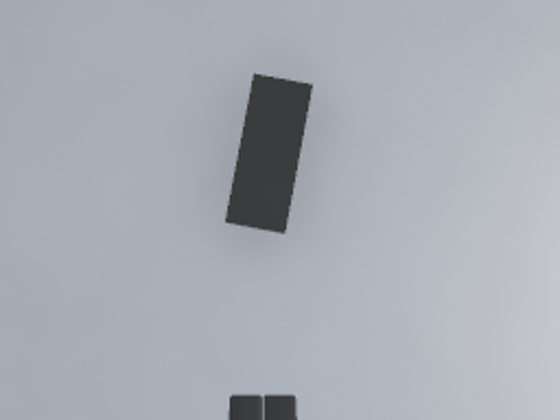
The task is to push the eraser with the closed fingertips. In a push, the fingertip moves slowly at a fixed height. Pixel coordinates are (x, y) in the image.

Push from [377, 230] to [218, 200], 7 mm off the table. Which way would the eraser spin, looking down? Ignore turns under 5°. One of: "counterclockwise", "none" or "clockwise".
clockwise
